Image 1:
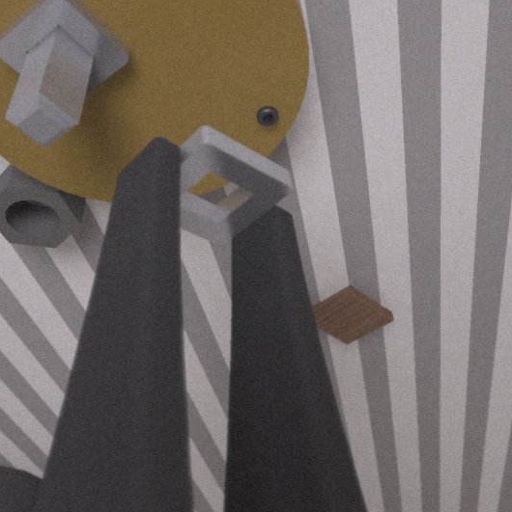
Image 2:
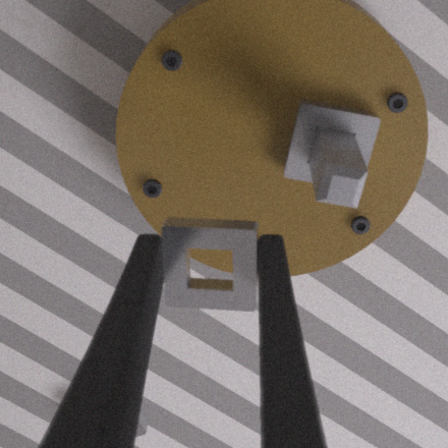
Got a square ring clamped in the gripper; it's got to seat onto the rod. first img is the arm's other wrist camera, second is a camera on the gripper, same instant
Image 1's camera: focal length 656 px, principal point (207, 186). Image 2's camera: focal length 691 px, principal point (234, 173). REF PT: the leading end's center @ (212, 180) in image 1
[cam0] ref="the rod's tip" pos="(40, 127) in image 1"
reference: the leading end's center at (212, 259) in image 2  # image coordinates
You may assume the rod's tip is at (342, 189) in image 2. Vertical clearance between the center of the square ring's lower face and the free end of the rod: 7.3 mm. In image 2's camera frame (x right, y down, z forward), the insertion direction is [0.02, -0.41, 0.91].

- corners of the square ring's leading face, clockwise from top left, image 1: (134, 189), (204, 122), (291, 171), (219, 228)
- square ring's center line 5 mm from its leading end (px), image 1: (214, 198)
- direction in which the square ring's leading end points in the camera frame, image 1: [-0.07, -0.74, 0.66]
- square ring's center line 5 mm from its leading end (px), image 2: (209, 269)
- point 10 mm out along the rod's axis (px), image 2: (347, 208)
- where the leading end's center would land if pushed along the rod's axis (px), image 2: (214, 244)
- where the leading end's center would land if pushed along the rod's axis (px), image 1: (212, 156)

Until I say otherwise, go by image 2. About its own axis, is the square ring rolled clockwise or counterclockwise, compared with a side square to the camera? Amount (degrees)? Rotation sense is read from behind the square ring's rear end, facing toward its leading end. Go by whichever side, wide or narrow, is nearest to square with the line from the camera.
15° counterclockwise

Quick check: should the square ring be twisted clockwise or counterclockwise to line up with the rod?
clockwise

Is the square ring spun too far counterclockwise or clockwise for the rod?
Counterclockwise

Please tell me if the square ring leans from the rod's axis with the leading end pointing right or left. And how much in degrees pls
5° right

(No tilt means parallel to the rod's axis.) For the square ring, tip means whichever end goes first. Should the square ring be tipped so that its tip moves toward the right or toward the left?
Its tip should move toward the left.

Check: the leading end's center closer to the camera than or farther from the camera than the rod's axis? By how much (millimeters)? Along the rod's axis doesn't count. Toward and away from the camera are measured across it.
13.1 mm farther

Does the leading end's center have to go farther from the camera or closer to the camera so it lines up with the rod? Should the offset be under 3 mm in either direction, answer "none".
closer

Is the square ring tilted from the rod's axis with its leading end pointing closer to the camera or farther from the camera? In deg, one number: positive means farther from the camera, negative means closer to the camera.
1

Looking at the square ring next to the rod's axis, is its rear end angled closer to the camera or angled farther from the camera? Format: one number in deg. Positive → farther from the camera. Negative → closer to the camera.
-1
